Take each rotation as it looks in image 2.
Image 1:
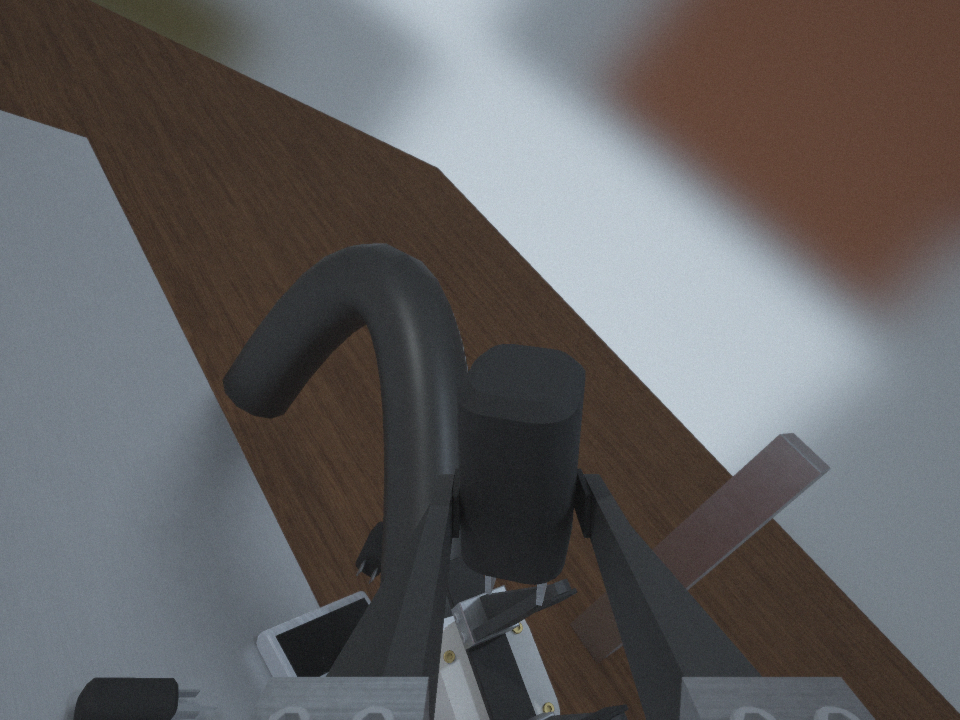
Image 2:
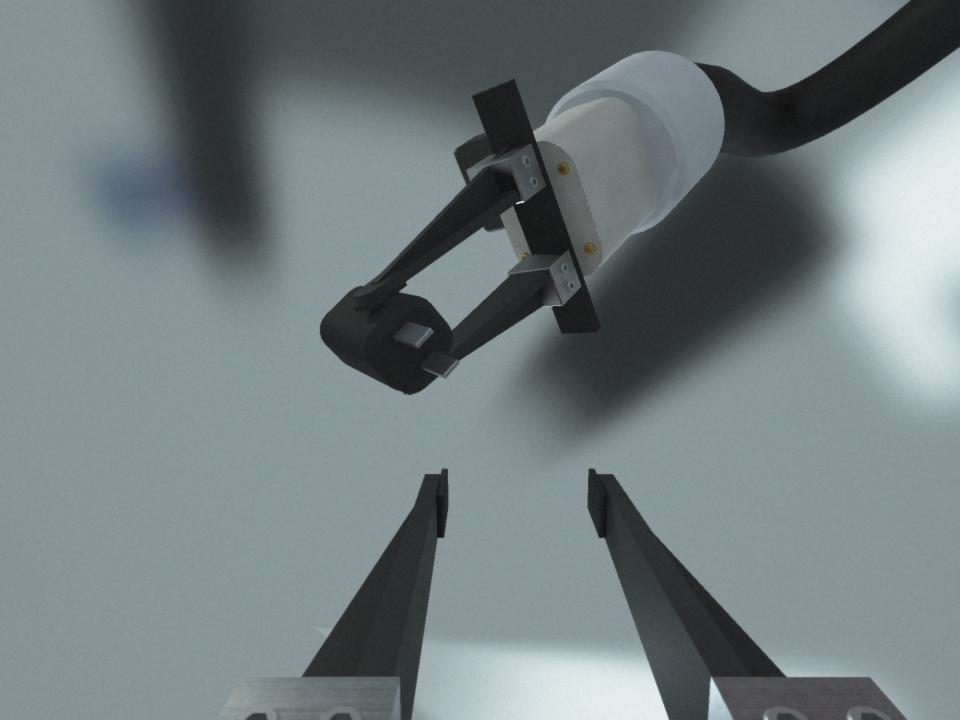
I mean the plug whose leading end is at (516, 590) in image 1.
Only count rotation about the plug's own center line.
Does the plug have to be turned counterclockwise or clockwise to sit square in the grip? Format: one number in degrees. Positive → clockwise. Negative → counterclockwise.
15

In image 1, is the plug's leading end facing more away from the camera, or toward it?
Away
